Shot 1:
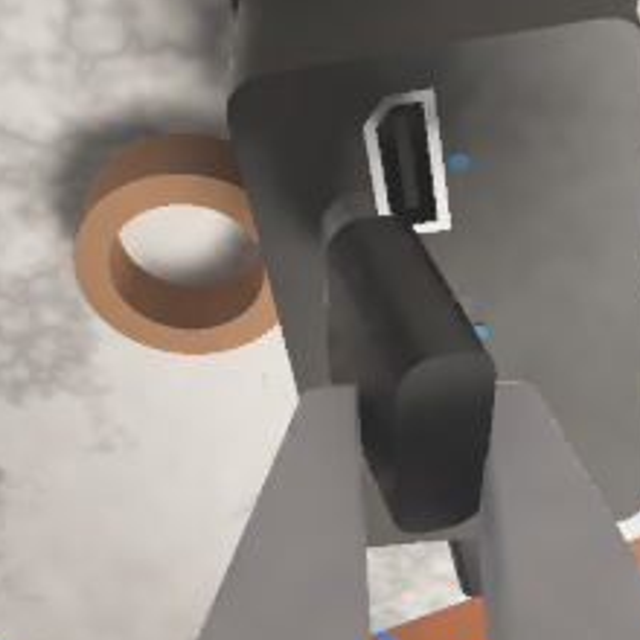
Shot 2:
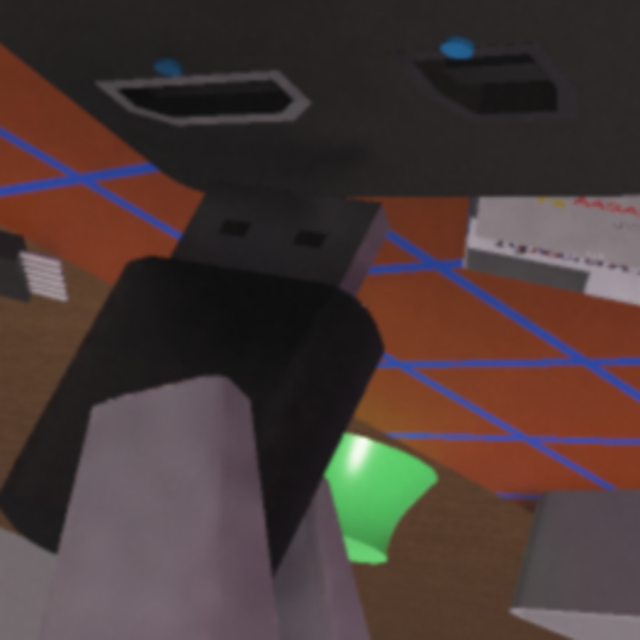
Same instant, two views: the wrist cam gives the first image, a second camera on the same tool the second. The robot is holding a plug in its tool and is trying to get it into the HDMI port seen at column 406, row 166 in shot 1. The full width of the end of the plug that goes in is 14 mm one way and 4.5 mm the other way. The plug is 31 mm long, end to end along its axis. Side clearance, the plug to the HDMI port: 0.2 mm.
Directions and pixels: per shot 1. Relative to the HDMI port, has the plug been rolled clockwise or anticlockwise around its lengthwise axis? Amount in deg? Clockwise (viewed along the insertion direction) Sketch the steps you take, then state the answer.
Across its leading end, its midline runs from (321, 256) to (363, 249)
Matched to the HDMI port, that would run from (321, 259) to (363, 246)
So it's rolled about 9° clockwise
Answer: 9 degrees clockwise

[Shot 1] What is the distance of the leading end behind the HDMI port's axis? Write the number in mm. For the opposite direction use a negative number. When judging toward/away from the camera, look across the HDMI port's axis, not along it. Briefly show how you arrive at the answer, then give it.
Shot 1: leading end at (342, 253), HDMI port at (406, 166)
Shot 2: leading end at (303, 209), HDMI port at (208, 99)
Let g be the gap along the axis, d the offset away from shot 1's camera, and s the offset to the right in shot 1
s ≈ -6.8 mm
In shot 1 it looks 8.0 mm out along the axis: 0.56 g + 0.83 d + 0.04 s = 8.0
In shot 2 it looks 5.7 mm out along the axis: 0.92 g - 0.22 d - 0.32 s = 5.7
Solving: g = 5.4 mm, d = 6.4 mm
Answer: +6.4

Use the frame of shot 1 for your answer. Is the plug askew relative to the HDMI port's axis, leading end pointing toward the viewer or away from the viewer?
Away

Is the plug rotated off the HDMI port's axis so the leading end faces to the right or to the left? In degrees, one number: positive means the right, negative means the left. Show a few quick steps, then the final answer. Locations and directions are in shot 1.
Leading end at (342, 253)
30 mm back along its center line: (440, 444)
If it were straight, that would be at (343, 468)
The difference has a component of 98.2 px to the right
At about 11.77 px/mm, that's 98.2 / 11.77 = 8.3 mm
Its back end leans asin(8.3 / 30) = 16° that way, so its leading end points to the left
Answer: -16

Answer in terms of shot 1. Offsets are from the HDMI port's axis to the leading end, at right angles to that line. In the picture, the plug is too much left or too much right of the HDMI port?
Too much left

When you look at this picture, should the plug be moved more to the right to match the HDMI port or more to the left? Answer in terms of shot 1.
right
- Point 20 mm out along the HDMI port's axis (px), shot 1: (414, 292)
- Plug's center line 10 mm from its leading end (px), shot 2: (247, 314)
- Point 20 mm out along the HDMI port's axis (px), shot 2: (133, 351)
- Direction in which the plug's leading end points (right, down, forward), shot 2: [0.46, -0.82, 0.35]
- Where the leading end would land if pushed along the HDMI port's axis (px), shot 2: (322, 143)
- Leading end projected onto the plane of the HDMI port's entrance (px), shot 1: (342, 222)

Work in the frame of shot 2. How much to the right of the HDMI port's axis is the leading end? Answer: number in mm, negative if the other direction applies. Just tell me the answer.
+9.0

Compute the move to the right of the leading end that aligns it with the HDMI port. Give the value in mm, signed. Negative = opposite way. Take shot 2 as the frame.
-9.0

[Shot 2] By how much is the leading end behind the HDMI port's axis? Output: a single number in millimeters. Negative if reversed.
+2.4
